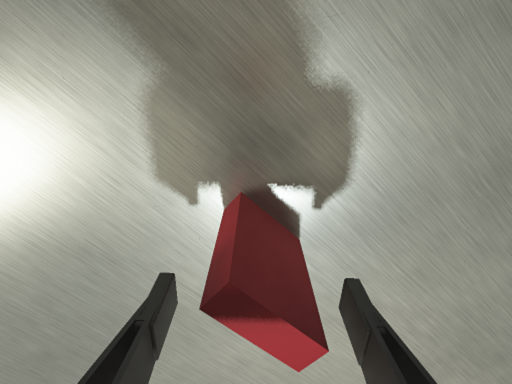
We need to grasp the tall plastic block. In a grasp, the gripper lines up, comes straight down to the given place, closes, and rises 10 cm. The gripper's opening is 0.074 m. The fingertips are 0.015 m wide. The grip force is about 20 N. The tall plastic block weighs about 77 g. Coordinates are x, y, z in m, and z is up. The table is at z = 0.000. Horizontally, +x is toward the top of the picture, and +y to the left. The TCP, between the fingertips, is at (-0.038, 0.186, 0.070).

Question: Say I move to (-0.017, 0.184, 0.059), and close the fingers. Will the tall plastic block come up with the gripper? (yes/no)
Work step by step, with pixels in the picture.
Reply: Open fingertips: (182, 234) and (344, 239)
Their height above the table: 0.059 m
Way in: clear.
The fingers overlap it by 0.027 m from their tips.
They only catch its edge, so the first finger pushes it aside.
Answer: no

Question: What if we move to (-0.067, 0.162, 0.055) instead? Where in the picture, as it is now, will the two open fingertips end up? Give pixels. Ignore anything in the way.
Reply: (235, 311) and (371, 314)

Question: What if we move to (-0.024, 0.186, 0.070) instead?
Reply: (173, 262) and (344, 267)
